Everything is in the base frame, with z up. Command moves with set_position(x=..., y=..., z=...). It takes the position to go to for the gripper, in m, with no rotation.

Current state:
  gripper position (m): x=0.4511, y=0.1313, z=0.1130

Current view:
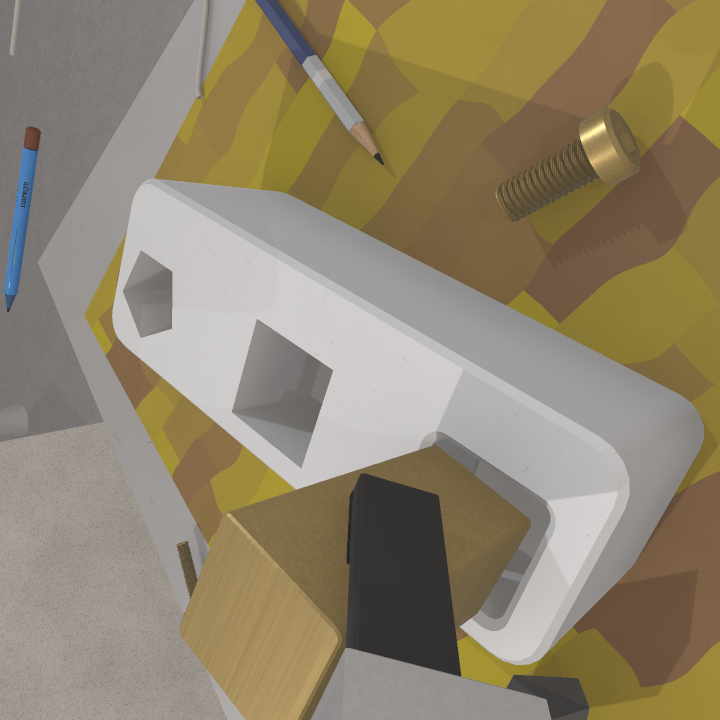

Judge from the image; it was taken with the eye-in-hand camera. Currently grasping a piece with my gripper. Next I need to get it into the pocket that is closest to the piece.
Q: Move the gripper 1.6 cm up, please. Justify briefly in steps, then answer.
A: Now at x=0.4511, y=0.1313, z=0.1130
Move by x=0.0000, y=0.0000, z=0.0160
x: 0.4511 + 0.0000 = 0.4511
y: 0.1313 + 0.0000 = 0.1313
z: 0.1130 + 0.0160 = 0.1290
=> set_position(x=0.4511, y=0.1313, z=0.1290)
